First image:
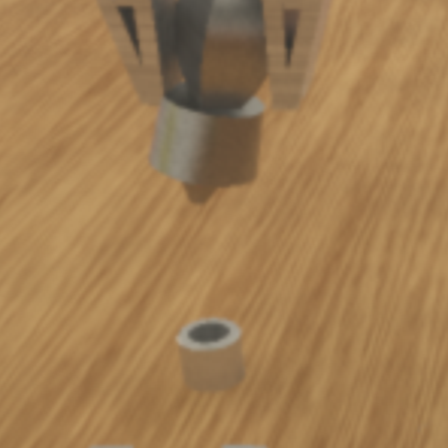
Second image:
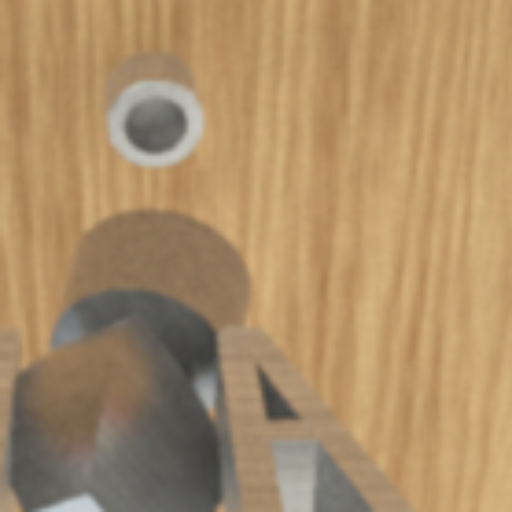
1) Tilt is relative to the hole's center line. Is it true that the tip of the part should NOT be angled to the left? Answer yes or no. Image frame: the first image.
yes

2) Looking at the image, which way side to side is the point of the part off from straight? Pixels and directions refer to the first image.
Left

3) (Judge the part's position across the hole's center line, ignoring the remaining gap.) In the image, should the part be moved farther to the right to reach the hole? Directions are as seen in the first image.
No

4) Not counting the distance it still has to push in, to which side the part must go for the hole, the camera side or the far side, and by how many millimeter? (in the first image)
To the camera side, 2.1 mm.
